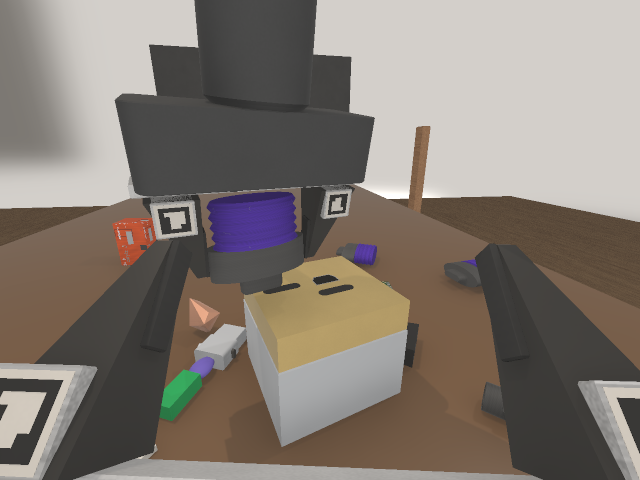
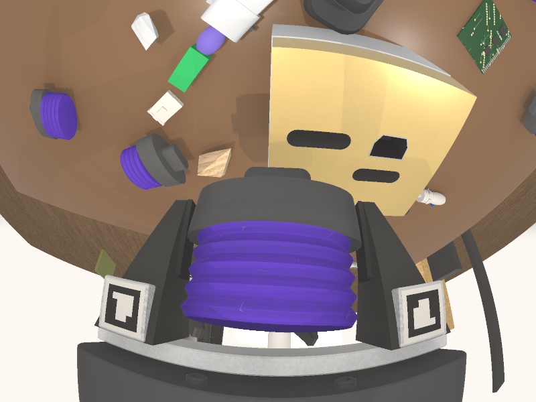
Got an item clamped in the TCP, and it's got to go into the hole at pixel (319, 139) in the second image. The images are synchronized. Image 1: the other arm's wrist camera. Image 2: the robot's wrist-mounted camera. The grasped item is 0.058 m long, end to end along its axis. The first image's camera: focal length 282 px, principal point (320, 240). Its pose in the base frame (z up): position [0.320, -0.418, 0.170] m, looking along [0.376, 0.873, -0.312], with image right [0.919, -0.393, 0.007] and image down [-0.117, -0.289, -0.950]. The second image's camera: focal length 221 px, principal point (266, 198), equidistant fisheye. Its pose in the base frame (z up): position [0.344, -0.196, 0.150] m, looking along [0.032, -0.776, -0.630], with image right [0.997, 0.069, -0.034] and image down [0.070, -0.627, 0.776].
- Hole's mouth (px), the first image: (282, 288)
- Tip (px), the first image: (262, 288)
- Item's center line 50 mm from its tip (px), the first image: (254, 210)
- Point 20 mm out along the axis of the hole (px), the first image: (281, 261)
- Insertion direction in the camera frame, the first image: [-0.01, 0.95, 0.31]
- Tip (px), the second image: (277, 174)
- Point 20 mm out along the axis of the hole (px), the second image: (327, 174)
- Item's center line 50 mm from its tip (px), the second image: (269, 302)
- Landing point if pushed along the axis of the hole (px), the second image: (277, 159)
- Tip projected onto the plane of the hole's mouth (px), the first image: (263, 301)
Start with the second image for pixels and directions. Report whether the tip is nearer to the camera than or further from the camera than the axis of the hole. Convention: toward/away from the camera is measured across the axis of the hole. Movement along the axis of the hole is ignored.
Further
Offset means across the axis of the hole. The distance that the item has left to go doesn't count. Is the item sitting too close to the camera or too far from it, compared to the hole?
Too far
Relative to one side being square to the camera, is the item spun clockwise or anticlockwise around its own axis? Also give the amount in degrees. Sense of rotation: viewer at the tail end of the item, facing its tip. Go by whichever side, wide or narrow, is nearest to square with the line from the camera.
Anticlockwise, 1°
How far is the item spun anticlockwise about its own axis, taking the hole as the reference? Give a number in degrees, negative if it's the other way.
+2
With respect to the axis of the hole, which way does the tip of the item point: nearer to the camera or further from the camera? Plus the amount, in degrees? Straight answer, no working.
0°
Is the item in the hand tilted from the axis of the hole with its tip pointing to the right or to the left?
Right
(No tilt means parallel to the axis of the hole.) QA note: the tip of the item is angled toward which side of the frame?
Right
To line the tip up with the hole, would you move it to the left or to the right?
Right
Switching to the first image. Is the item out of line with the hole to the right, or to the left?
left
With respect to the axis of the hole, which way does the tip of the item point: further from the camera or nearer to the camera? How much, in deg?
Further, 1°
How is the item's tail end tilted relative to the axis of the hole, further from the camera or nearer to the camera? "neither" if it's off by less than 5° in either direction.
neither
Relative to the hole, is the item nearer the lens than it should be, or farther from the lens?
Nearer
